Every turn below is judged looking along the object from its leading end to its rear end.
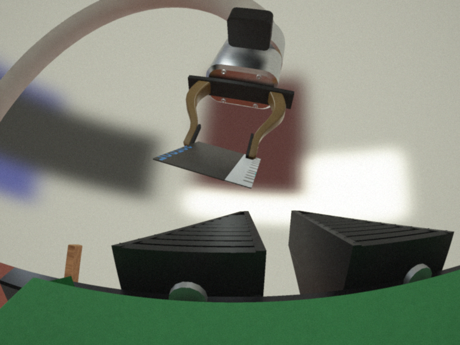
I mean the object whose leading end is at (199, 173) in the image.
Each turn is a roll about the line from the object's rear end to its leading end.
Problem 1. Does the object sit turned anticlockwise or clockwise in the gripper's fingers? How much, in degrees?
4.8° clockwise
